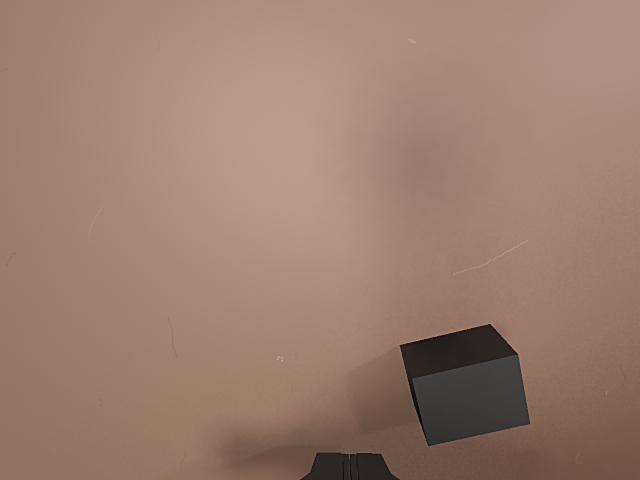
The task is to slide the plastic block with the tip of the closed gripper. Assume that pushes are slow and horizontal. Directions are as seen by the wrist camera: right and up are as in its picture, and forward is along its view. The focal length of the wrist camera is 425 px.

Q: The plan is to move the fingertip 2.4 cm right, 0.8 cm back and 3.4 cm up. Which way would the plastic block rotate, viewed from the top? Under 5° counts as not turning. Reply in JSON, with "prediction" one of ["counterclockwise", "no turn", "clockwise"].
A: {"prediction": "clockwise"}

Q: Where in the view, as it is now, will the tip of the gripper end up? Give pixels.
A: (426, 371)

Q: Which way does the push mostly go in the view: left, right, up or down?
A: up

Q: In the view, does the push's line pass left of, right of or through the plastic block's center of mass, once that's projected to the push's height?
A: Left of it

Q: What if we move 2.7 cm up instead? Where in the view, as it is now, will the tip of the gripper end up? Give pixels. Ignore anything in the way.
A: (348, 386)

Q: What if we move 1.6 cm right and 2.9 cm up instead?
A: (397, 379)
